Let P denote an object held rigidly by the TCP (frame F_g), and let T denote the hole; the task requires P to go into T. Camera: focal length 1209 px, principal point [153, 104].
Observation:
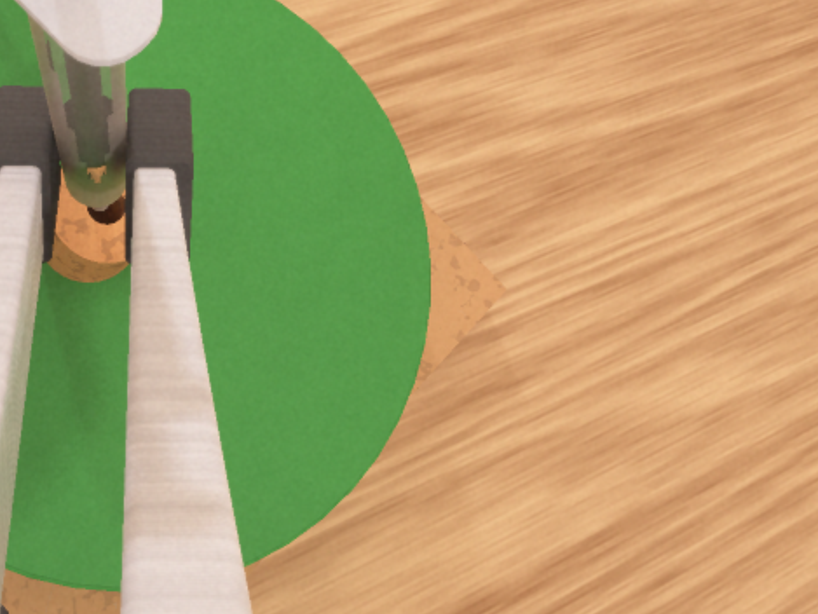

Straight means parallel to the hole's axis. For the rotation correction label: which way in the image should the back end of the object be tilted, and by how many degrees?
Right, 12°
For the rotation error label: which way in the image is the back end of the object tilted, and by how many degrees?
Left, 12°
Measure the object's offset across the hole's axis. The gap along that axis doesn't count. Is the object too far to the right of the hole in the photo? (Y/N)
N
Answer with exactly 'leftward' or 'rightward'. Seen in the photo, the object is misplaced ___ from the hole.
leftward
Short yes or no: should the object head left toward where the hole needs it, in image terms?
No
